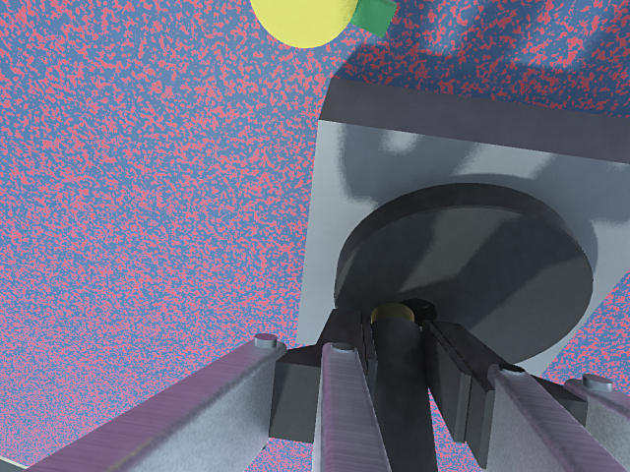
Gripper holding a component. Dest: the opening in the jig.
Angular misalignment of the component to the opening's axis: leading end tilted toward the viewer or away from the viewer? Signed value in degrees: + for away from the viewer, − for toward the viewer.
-2
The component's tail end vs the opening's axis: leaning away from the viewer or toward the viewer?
Away
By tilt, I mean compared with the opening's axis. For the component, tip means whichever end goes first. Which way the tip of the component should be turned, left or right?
It should be turned to the right.
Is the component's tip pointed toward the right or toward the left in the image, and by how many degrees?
Toward the left, 2°
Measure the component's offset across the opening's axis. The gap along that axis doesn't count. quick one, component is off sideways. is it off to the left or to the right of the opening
to the left
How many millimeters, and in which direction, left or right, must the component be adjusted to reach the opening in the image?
7.0 mm, right
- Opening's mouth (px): [415, 313]
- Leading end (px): [392, 315]
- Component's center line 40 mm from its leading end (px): [400, 448]
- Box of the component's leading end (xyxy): [372, 302, 412, 327]
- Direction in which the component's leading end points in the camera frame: [0.10, -0.66, 0.75]
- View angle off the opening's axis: 50°
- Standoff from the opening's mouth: 0.5 mm
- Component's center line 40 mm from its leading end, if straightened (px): [394, 445]
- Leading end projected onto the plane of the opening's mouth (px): [392, 314]
